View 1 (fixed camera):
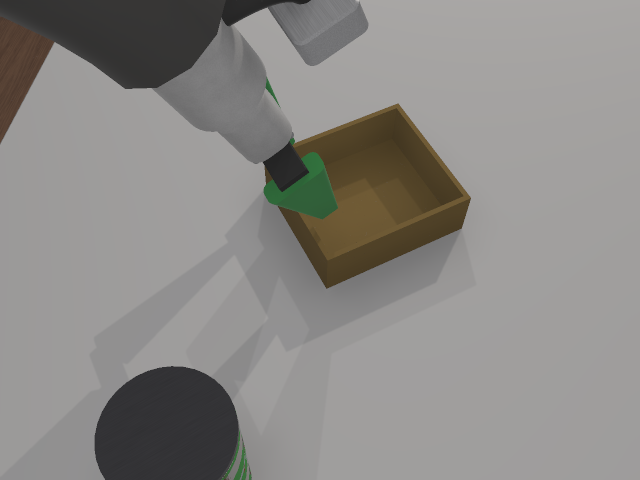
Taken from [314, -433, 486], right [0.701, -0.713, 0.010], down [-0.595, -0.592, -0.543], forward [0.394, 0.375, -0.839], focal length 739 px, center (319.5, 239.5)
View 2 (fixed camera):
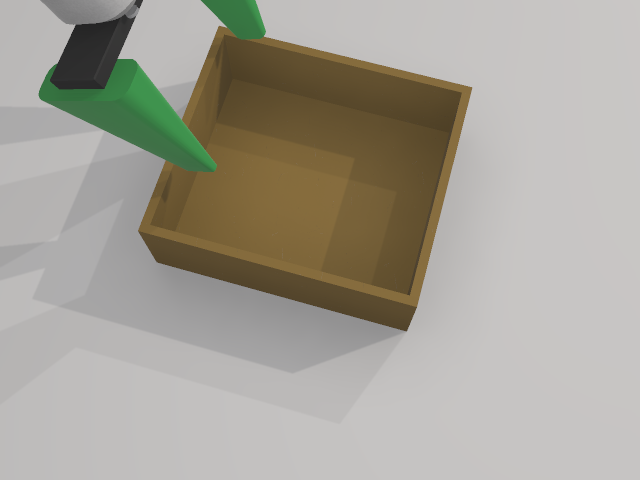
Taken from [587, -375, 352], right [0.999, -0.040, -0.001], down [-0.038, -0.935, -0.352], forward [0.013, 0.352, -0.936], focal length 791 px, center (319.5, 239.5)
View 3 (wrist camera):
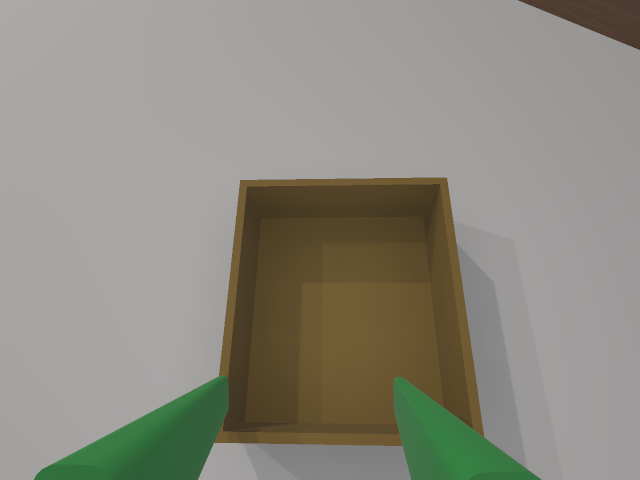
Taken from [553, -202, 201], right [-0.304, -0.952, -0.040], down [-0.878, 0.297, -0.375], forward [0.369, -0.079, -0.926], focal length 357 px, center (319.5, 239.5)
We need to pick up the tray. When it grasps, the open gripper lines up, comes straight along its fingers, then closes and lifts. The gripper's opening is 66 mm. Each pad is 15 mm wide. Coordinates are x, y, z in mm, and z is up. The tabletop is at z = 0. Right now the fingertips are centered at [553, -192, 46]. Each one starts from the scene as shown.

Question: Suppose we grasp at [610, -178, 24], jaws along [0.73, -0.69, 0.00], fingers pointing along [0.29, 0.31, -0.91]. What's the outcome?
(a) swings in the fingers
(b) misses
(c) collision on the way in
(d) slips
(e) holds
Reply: c

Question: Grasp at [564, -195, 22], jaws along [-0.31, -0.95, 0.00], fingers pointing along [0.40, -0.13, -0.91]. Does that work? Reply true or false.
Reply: false

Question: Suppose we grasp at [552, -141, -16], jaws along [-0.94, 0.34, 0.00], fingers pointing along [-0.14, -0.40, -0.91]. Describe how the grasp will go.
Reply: A finger hits the table on the way in.

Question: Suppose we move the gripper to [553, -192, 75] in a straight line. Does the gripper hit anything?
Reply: No.

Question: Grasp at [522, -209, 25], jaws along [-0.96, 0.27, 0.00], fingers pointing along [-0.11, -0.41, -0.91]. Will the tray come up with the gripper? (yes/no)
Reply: yes

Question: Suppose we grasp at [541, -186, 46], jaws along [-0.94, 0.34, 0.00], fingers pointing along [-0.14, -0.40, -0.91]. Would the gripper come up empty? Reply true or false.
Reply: true

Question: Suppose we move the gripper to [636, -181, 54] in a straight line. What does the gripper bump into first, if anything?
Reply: Nothing

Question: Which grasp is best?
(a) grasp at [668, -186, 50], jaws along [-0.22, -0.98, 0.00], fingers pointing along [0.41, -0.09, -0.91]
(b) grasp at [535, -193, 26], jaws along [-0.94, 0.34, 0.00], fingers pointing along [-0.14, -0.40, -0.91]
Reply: (b)
